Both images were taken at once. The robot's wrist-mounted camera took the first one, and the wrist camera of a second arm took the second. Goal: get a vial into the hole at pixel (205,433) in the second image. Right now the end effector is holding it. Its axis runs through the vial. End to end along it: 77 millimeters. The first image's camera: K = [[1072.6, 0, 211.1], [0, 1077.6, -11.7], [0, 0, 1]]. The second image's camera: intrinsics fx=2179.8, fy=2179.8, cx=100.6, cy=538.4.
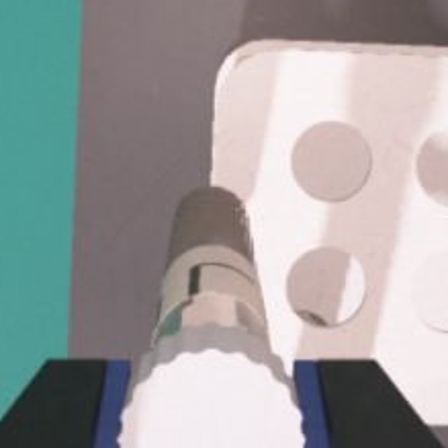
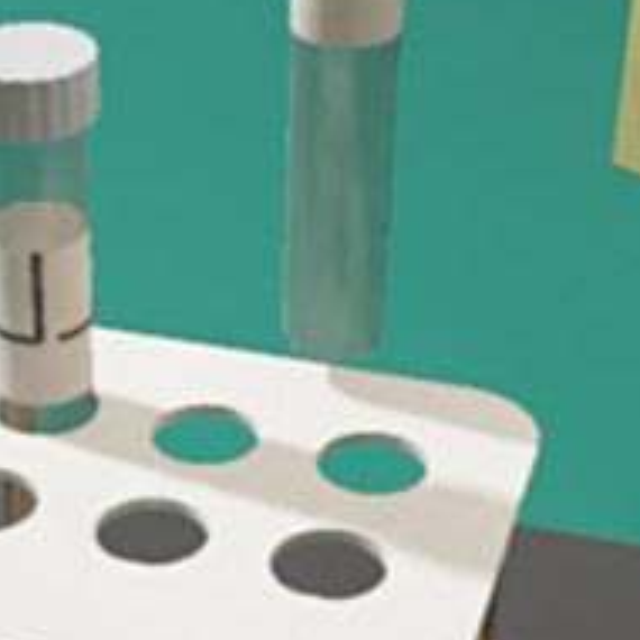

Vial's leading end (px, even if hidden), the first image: (211, 222)
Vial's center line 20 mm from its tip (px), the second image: (339, 180)
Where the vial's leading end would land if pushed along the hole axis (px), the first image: (211, 217)
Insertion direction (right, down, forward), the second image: [0.03, 0.80, 0.60]
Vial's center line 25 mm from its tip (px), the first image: (211, 266)
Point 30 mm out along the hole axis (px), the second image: (206, 190)
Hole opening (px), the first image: (325, 287)
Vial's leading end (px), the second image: (332, 338)
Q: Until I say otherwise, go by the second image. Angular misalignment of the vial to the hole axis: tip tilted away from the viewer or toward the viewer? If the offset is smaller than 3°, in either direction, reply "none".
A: none
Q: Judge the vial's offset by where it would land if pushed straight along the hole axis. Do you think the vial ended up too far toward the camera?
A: No
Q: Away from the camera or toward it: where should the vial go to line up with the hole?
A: Toward it
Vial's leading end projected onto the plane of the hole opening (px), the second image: (330, 366)
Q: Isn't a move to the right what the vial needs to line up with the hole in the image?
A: No
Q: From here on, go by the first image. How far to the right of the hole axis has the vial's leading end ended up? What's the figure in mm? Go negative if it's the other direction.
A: -17
